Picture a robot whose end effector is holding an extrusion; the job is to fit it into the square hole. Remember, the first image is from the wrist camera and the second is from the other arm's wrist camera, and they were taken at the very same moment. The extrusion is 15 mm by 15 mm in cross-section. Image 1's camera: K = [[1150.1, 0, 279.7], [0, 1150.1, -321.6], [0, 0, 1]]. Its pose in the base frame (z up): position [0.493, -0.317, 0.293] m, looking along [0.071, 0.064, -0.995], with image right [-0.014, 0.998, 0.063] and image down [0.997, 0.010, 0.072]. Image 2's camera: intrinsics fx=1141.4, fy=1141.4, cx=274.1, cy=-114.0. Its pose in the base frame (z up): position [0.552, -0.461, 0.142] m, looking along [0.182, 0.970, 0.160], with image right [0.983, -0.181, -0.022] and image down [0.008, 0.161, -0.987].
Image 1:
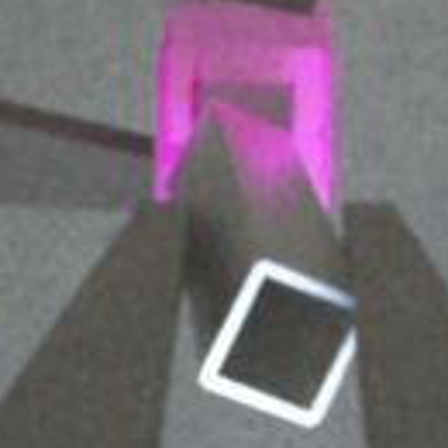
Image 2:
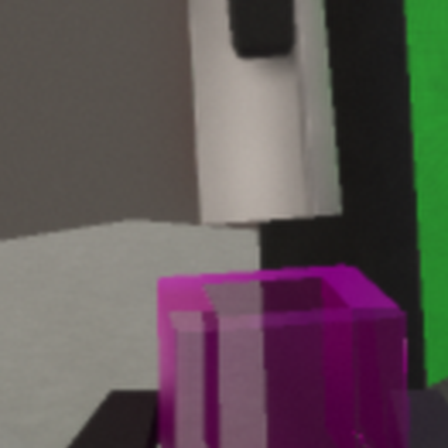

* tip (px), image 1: [229, 160]
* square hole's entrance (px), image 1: [242, 132]
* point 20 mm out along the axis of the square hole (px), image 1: [238, 196]
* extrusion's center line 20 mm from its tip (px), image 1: [250, 227]
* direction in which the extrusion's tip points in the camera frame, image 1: [-0.19, -0.04, 0.98]
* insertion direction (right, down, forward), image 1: [0.00, -0.06, 1.00]
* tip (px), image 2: [273, 219]
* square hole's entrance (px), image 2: [273, 295]
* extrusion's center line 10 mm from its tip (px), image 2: [267, 139]
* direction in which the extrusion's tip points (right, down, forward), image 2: [0.07, 0.96, -0.27]
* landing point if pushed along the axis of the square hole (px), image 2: [274, 298]
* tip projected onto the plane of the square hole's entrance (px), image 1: [231, 130]

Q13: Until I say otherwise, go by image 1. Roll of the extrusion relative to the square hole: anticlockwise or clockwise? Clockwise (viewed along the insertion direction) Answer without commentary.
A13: clockwise

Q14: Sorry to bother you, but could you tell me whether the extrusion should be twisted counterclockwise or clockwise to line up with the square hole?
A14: Counterclockwise

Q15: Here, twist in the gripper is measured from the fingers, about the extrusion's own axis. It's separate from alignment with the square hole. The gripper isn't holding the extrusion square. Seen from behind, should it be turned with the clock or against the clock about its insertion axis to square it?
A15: It should be turned against the clock.

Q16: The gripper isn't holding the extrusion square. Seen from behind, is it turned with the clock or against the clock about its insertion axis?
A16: It's turned with the clock.

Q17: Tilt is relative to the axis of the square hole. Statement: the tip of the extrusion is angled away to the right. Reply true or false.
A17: false

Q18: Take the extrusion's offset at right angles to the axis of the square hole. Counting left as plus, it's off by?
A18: 2 mm

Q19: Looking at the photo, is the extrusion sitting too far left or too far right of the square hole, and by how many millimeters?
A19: Too far left, 2 mm

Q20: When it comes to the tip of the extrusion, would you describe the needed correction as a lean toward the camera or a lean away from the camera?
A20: Toward

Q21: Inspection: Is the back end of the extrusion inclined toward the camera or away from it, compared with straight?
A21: The back end is inclined 2° toward the camera.
